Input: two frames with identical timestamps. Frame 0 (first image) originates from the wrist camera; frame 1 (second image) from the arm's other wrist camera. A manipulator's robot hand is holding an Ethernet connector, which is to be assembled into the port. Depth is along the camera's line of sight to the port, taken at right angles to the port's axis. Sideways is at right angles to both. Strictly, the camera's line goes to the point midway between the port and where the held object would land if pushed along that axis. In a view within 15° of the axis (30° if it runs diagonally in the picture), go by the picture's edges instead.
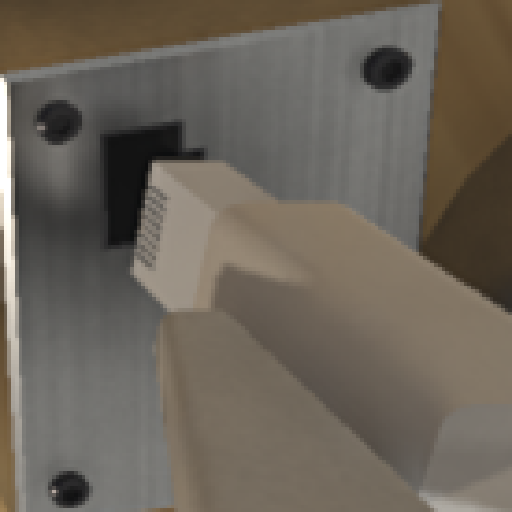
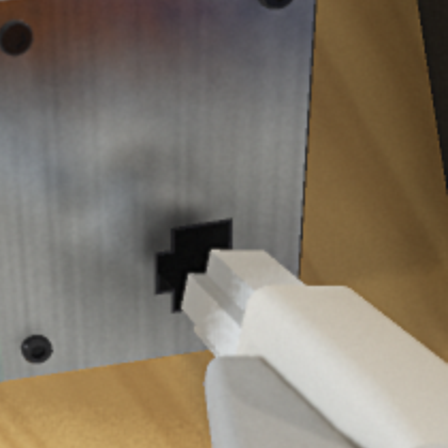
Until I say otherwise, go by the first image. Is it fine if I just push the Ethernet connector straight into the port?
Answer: Not yet. Turn the Ethernet connector 10° counterclockwise, as seen from its tail end. Then push it straight in.
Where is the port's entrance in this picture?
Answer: (142, 186)
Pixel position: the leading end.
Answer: (175, 217)
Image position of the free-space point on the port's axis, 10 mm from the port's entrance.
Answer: (189, 228)
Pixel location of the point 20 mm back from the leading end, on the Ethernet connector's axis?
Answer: (295, 320)
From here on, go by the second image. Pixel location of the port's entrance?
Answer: (201, 266)
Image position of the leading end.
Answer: (227, 290)
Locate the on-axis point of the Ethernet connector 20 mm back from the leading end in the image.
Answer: (309, 372)
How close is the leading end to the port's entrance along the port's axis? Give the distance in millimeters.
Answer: 7 mm
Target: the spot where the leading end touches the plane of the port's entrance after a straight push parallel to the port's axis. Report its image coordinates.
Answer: (201, 266)
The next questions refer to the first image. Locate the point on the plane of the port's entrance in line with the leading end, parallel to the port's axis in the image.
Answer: (141, 186)
